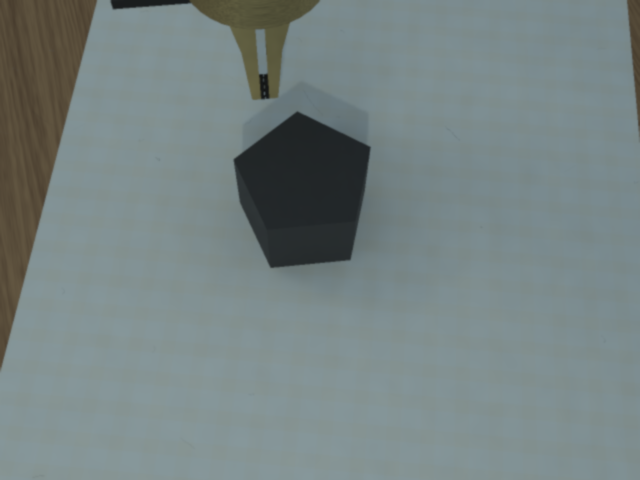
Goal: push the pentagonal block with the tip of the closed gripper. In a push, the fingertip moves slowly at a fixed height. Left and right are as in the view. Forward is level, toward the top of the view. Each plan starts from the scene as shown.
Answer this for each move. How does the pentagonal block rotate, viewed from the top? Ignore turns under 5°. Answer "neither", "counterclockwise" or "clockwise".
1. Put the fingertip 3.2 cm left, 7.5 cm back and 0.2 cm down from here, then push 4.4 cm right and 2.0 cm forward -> clockwise
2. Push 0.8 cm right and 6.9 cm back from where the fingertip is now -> counterclockwise
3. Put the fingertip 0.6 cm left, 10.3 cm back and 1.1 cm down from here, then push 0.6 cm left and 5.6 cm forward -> clockwise
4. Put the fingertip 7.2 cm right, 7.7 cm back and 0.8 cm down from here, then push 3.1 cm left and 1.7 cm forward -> counterclockwise
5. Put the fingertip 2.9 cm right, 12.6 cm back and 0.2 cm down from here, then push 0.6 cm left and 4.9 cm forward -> neither
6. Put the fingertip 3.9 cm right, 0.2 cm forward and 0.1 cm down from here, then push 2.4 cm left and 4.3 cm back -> counterclockwise
